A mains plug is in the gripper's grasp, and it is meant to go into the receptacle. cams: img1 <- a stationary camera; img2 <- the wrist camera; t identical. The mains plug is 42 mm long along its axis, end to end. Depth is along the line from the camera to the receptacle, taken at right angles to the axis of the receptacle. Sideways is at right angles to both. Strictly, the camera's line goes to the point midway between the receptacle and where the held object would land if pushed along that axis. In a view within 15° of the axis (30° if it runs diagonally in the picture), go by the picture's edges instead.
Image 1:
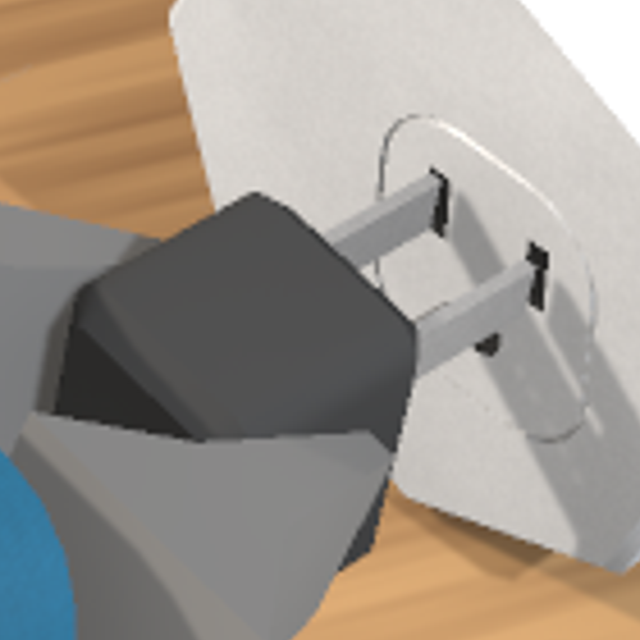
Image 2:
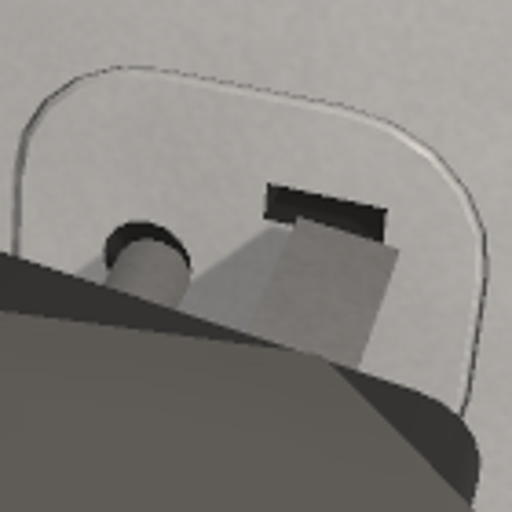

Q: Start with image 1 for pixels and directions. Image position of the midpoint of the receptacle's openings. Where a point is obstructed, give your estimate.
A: (482, 280)

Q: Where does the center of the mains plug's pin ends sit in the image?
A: (470, 279)

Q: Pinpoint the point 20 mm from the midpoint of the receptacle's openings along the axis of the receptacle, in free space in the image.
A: (323, 381)

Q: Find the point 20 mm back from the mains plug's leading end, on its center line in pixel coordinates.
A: (309, 375)

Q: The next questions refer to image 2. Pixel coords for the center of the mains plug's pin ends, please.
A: (244, 298)

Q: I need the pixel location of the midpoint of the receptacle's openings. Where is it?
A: (235, 282)

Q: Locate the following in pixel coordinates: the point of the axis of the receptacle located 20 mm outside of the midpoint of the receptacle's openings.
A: (138, 466)

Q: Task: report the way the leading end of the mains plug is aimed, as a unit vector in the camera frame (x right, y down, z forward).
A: [0.37, -0.39, 0.84]

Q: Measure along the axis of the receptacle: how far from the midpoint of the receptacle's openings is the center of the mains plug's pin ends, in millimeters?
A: 1.6 mm

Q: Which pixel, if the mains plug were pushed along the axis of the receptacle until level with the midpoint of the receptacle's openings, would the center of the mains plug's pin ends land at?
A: (251, 284)

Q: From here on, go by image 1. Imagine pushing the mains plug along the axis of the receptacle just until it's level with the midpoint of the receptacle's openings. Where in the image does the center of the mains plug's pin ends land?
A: (482, 271)

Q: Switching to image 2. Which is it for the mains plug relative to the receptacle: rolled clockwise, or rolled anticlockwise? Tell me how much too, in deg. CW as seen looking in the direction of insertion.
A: 7° clockwise

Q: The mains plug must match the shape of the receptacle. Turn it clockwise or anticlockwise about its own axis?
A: Anticlockwise

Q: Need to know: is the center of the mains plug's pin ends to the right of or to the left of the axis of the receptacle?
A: Right

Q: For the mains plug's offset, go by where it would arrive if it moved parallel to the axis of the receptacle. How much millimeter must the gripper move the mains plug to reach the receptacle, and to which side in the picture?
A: 1.0 mm to the left
